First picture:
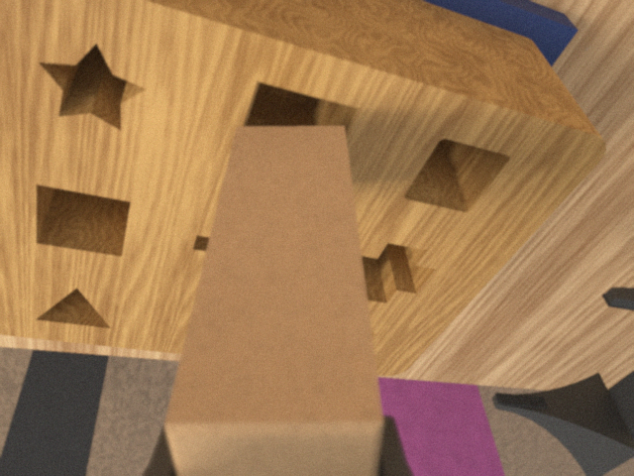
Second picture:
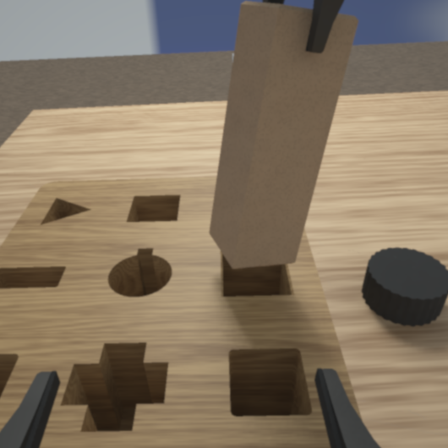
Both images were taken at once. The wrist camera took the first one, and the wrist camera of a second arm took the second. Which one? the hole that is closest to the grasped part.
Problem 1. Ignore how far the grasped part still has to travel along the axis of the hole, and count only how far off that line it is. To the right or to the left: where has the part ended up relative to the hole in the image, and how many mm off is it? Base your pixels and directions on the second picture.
To the left, 3 mm
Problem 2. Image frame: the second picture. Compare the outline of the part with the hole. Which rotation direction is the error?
Counterclockwise
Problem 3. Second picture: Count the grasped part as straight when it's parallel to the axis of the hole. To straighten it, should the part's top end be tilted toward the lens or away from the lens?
Toward the lens, 8.5 degrees.
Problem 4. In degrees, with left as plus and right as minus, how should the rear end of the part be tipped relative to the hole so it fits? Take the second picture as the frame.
+8.4°
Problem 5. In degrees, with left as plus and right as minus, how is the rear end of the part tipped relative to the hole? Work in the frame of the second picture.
-8.4°
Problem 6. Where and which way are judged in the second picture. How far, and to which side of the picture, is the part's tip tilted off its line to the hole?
8.4° to the left
